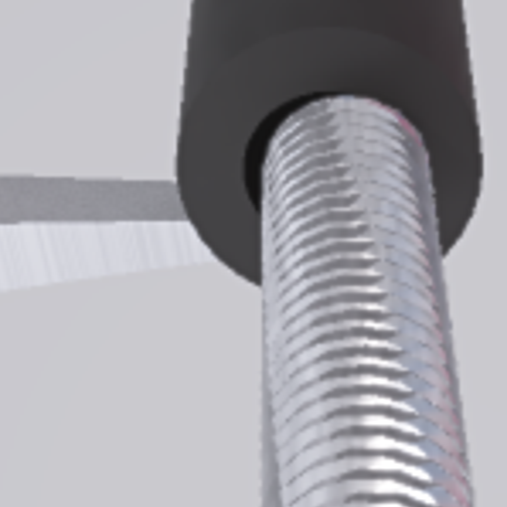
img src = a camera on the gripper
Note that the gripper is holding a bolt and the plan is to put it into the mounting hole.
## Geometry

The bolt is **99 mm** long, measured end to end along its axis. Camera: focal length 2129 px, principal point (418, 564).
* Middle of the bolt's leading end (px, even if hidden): (345, 168)
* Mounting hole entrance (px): (329, 171)
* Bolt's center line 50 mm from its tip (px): (365, 464)
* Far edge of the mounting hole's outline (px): (331, 246)
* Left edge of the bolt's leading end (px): (269, 170)
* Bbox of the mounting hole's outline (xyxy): [243, 91, 416, 246]
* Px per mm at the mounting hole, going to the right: 10.4
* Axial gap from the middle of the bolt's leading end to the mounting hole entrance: 2 mm
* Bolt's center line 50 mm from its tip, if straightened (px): (354, 483)
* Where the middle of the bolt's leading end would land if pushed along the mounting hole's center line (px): (345, 156)
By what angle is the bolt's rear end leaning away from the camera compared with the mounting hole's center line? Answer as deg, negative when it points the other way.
-2
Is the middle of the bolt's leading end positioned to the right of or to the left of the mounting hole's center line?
Right
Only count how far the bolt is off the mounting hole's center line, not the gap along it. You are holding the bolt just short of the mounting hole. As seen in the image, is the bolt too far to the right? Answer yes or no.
Yes
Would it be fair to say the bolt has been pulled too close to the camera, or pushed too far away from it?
pulled
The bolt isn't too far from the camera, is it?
No, it isn't.
